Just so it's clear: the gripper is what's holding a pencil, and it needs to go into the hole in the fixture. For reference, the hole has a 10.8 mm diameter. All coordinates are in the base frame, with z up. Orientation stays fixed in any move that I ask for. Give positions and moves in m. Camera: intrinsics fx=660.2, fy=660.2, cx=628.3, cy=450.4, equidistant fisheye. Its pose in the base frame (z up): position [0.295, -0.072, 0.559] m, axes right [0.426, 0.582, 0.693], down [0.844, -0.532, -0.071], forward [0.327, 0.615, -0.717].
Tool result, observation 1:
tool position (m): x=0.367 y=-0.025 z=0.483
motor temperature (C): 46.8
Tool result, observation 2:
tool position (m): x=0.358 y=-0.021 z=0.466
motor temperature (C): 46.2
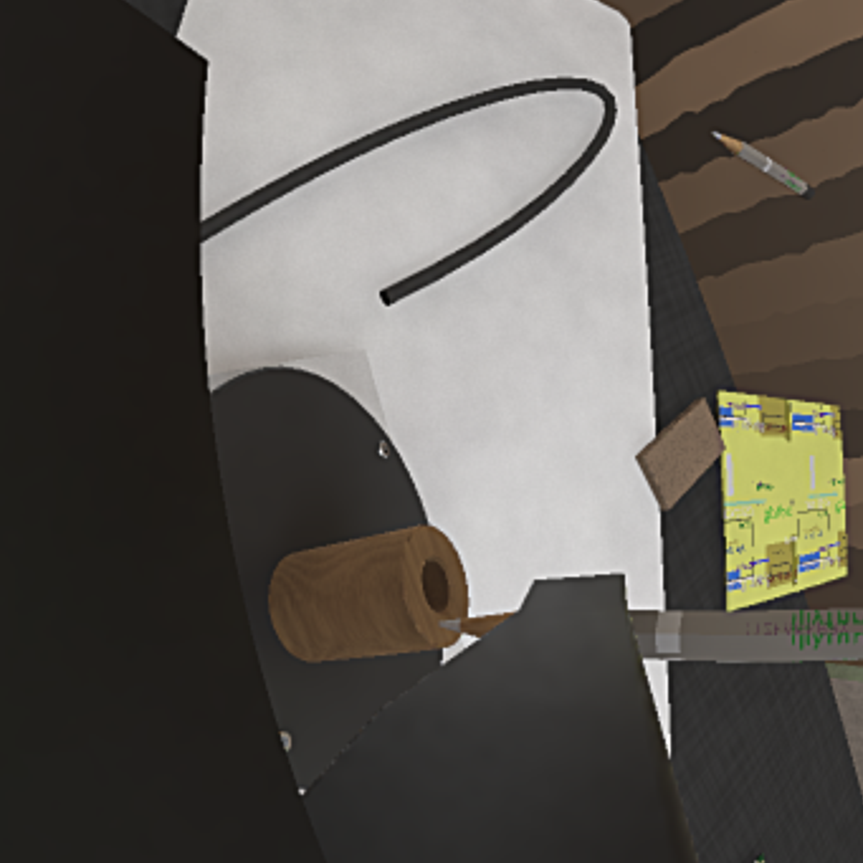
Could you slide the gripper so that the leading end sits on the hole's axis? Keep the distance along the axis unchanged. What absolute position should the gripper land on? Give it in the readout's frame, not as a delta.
x=0.353 y=-0.015 z=0.463
